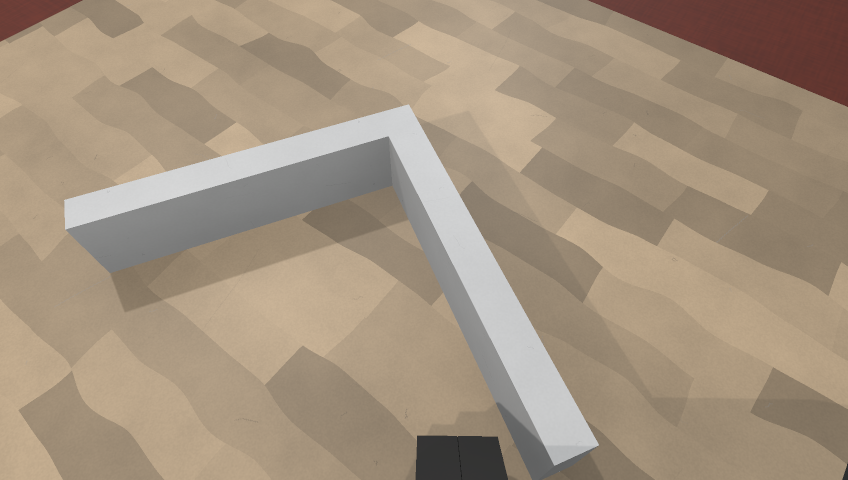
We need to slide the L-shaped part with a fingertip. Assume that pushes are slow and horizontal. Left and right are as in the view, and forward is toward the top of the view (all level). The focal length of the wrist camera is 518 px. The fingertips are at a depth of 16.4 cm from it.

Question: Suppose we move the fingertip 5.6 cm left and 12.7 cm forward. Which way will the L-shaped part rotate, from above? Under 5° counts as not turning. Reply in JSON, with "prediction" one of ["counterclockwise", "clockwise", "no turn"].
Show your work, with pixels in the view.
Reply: The push goes from [456, 457] to [321, 156].
In the view, it goes mostly up.
The center of mass is at [359, 232]. Projected to the push's height, it's at [360, 240].
The push's line passes through the center of mass.
Pushing up, through the center of mass, slides it with almost no turn.
Answer: {"prediction": "no turn"}
